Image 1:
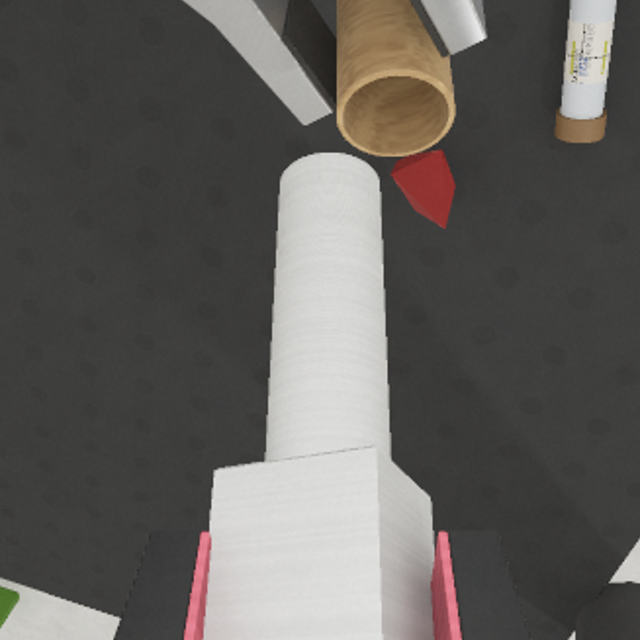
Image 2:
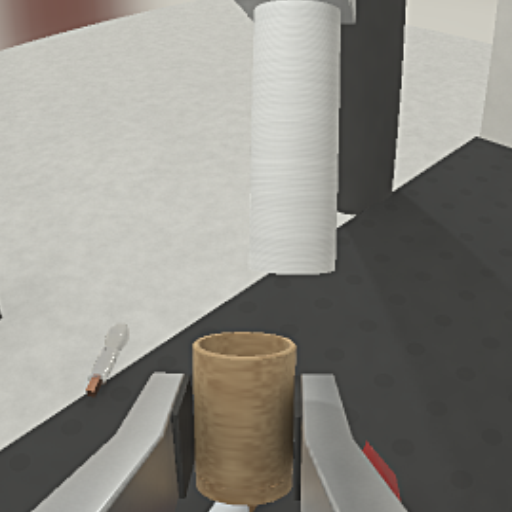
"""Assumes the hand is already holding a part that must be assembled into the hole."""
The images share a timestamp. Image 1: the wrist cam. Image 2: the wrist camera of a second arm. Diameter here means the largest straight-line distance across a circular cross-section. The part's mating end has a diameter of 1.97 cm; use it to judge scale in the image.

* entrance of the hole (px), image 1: (395, 117)
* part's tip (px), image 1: (329, 187)
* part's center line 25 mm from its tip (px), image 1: (329, 294)
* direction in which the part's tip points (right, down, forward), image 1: [0.00, -0.85, 0.53]
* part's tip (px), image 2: (291, 268)
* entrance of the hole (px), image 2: (244, 343)
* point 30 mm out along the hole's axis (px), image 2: (245, 222)
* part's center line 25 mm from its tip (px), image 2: (294, 157)
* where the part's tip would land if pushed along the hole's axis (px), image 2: (289, 353)
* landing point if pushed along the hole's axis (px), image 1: (330, 113)

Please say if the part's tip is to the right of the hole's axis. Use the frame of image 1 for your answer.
no

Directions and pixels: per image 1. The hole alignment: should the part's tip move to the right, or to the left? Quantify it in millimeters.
13.8 mm right

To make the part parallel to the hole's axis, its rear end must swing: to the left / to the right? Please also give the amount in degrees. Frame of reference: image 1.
0°

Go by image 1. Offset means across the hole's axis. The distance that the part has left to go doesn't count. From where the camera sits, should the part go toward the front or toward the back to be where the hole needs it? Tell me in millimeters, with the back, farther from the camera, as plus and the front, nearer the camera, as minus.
+1.9 mm

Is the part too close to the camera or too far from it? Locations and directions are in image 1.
Too close
